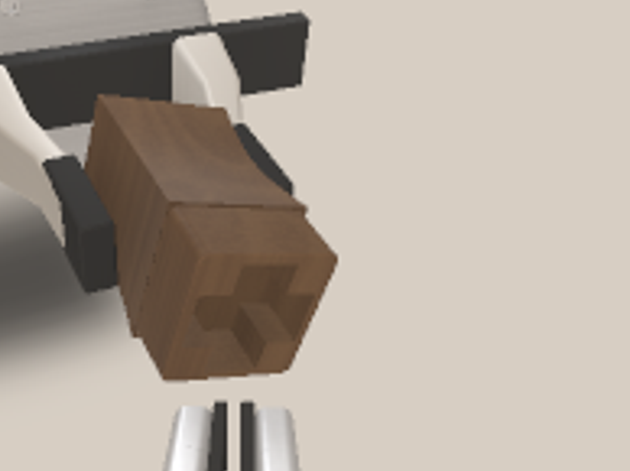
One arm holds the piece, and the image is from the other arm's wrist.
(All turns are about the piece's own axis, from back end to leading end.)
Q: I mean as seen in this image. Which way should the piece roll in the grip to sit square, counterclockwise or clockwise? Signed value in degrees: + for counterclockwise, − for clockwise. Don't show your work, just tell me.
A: 15
